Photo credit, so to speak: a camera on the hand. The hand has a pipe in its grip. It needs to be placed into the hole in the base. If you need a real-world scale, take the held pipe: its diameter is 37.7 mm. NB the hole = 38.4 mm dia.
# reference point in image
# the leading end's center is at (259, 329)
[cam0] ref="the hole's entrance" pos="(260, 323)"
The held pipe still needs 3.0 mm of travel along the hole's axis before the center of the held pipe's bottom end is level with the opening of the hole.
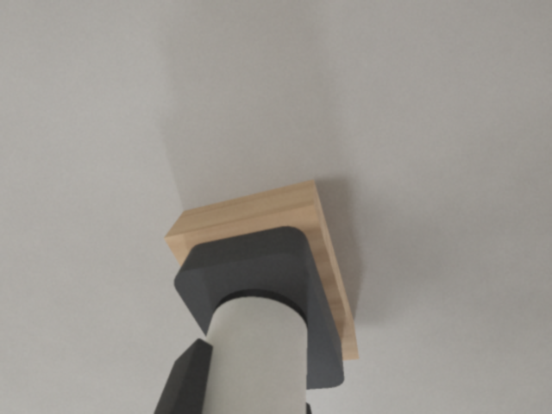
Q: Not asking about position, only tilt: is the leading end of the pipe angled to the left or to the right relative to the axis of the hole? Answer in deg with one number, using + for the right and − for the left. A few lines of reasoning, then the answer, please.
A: Leading end at (259, 329)
20 mm back along its center line: (250, 382)
If it were straight, that would be at (249, 380)
The difference has a component of 0.8 px to the right
At about 2.97 px/mm, that's 0.8 / 2.97 = 0.3 mm
Its back end leans asin(0.3 / 20) = 1° that way, so its leading end points to the left
Answer: -1

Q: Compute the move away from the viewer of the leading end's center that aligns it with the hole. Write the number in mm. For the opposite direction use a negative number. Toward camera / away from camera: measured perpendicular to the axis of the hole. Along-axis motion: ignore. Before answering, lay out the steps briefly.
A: Leading end at (259, 329), hole at (260, 323)
Gap along the axis ≈ 3.0 mm
Pushed straight in, it lands at (260, 323)
Its miss has a component of 0.2 px toward the viewer
Scale that way ≈ 1.64 px/mm
Offset = 0.2 / 1.64 = 0.1 mm
Answer: 0.1

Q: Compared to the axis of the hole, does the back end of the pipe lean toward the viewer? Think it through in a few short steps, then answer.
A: If it were straight, the pipe would be seen about 53° from end-on
It's seen about 56° from end-on
Its back end leans 56 - 53 = 3° away from the viewer, so its leading end points toward the viewer
Answer: No

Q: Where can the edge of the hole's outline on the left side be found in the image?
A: (213, 314)

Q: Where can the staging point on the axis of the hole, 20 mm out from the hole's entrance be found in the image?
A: (251, 372)

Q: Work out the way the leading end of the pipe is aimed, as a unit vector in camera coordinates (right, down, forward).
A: [0.10, -0.54, 0.84]

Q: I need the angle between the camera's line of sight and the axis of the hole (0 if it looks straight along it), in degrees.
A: 52

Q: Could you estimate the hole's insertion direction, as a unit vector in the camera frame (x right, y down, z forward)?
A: [0.11, -0.50, 0.86]

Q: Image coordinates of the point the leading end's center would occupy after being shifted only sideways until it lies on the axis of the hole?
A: (259, 329)
